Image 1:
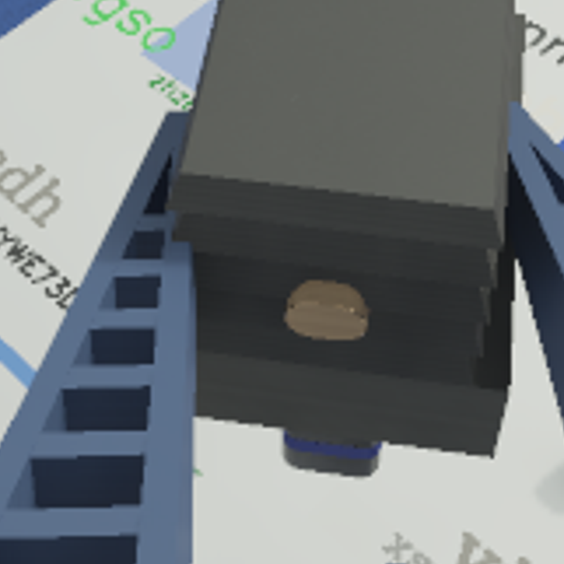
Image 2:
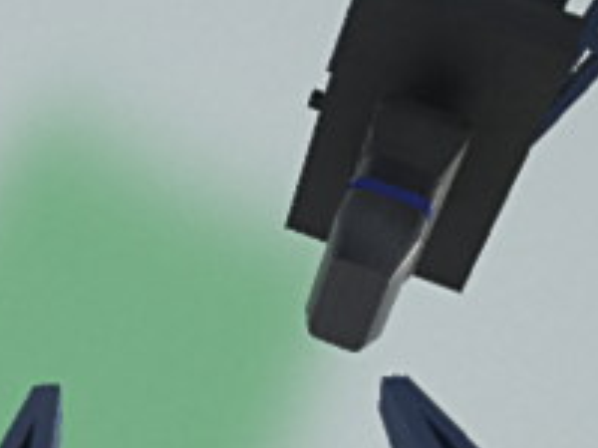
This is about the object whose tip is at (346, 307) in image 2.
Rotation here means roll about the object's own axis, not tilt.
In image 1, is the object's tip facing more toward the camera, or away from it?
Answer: away

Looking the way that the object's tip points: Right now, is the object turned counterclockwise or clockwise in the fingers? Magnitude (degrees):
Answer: clockwise, 10.5°

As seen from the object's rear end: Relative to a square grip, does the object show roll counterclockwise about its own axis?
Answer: no
